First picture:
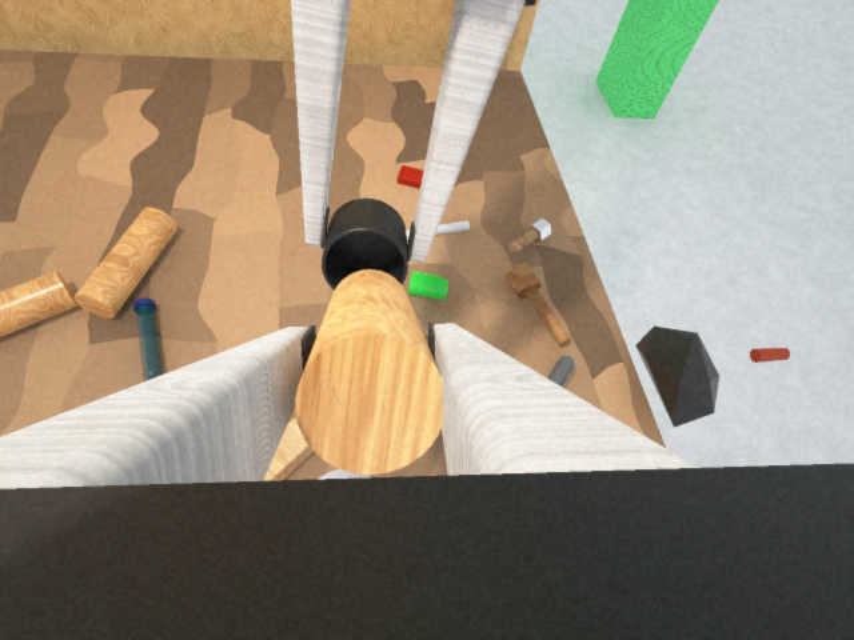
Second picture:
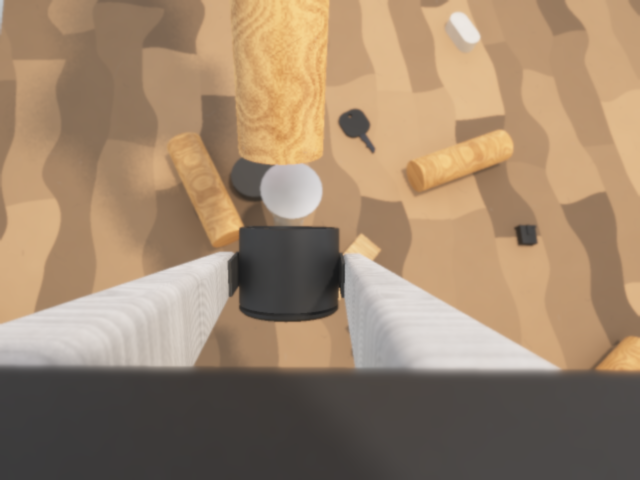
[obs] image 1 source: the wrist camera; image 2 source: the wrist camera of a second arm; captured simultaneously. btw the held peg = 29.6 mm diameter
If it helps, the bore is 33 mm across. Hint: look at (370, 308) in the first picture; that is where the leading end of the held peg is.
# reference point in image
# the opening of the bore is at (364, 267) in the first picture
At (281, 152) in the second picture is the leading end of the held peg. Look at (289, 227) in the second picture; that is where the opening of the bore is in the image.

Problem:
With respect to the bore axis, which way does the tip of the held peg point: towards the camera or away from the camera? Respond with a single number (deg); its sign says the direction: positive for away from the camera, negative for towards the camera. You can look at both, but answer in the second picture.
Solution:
25

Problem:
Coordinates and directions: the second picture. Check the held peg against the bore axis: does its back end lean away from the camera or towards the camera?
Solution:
towards

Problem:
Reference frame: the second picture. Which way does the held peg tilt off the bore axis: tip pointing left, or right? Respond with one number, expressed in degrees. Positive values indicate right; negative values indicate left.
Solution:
1

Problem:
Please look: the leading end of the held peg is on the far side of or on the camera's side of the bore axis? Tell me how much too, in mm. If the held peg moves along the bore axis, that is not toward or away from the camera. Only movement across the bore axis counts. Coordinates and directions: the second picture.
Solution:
far side, 1.3 mm

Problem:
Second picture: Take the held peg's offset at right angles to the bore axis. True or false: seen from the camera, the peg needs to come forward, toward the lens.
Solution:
True
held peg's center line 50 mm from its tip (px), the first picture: (370, 344)
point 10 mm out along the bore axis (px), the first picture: (363, 280)
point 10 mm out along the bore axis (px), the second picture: (289, 199)
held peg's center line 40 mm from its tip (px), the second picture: (280, 23)
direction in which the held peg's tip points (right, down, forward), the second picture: [-0.04, 0.88, 0.47]
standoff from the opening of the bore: 26.8 mm
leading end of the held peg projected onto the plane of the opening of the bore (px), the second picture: (280, 227)
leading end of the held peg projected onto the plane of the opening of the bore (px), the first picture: (372, 270)
